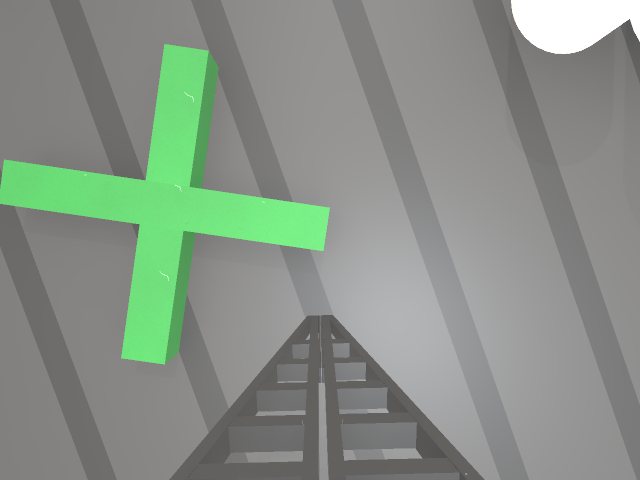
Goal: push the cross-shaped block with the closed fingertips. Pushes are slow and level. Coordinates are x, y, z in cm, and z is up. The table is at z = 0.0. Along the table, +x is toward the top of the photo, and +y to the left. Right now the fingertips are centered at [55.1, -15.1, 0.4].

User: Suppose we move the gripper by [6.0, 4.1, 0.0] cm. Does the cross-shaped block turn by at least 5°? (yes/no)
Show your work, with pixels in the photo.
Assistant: The push goes from [320, 320] to [216, 169].
In the photo, it goes mostly up.
The center of mass is at [171, 207].
The push's line passes right of the center of mass.
Pushing up, right of the center of mass, turns it counterclockwise.
Answer: yes

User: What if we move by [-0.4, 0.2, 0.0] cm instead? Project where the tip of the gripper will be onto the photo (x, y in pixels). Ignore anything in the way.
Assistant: [314, 330]
